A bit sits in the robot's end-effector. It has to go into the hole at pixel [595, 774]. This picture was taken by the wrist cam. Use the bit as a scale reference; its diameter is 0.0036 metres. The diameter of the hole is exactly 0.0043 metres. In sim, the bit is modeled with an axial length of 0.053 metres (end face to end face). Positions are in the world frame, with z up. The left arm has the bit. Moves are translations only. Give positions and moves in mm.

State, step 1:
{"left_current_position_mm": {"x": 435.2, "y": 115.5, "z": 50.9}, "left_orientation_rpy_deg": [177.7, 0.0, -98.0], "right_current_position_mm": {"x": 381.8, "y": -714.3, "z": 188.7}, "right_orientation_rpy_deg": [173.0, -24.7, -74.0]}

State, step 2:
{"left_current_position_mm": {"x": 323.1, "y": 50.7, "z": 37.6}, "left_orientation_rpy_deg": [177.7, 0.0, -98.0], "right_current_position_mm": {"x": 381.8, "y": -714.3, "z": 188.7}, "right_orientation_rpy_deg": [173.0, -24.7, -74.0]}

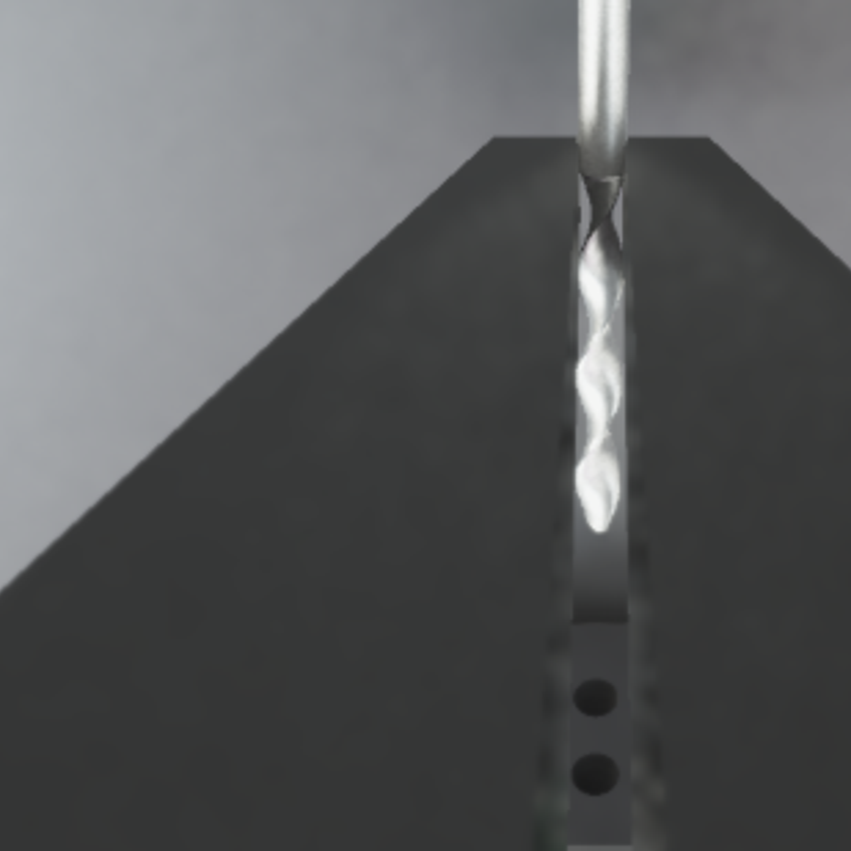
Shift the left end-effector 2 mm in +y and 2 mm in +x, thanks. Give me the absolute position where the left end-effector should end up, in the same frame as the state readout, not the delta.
{"x": 325.1, "y": 52.7, "z": 37.6}

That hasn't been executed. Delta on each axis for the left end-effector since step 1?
{"x": -112.1, "y": -64.8, "z": -13.3}
